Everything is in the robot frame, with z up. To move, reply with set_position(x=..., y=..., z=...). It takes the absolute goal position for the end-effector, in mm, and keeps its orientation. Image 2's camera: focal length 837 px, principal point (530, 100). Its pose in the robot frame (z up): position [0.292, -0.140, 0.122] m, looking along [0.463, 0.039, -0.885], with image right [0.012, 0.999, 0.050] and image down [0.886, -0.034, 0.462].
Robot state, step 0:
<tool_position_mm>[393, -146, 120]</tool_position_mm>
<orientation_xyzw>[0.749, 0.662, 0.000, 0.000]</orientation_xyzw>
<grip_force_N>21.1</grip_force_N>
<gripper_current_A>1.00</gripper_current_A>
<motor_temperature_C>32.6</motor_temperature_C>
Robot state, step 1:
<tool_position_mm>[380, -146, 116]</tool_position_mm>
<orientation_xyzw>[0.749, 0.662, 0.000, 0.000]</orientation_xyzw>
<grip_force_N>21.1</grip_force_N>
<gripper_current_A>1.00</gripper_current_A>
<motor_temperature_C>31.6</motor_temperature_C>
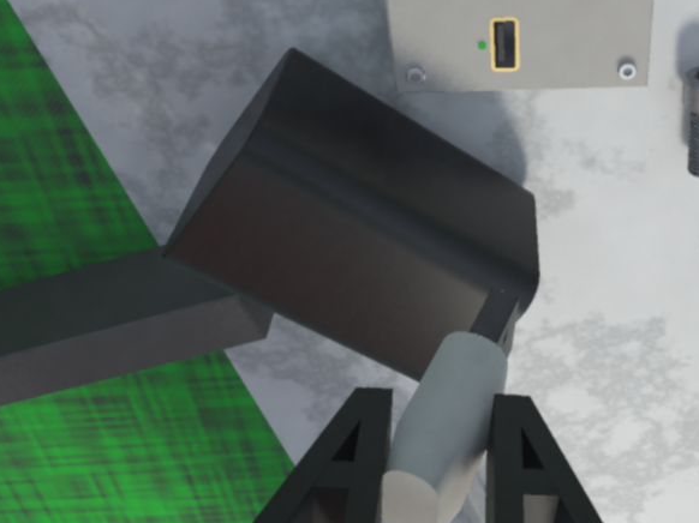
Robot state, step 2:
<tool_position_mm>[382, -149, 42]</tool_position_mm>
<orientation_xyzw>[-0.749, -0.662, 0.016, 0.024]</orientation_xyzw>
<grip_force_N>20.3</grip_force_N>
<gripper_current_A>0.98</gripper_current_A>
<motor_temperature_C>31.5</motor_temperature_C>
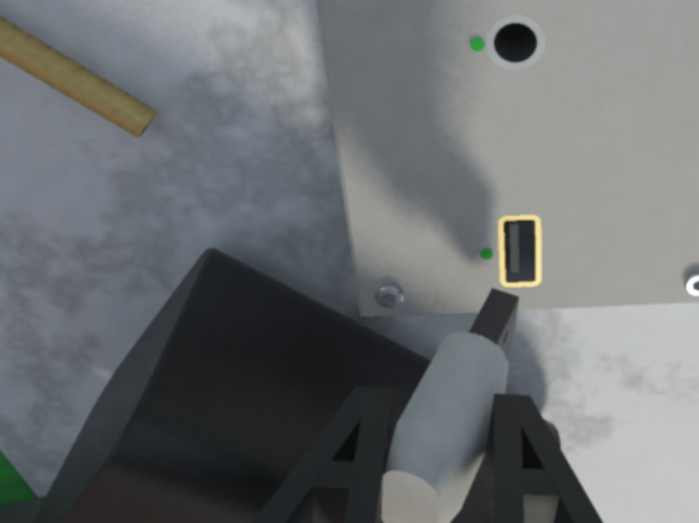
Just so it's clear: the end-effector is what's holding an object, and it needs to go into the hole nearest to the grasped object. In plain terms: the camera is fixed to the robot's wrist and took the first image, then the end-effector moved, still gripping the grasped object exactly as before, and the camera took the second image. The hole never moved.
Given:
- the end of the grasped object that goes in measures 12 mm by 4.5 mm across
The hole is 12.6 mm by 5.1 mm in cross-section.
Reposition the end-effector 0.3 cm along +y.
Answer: set_position(x=382, y=-146, z=42)

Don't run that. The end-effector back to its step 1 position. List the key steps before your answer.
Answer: Now at [382, -149, 42]
Move by [-2, 3, 74]
x: 382 - 2 = 380
y: -149 + 3 = -146
z: 42 + 74 = 116
Answer: set_position(x=380, y=-146, z=116)
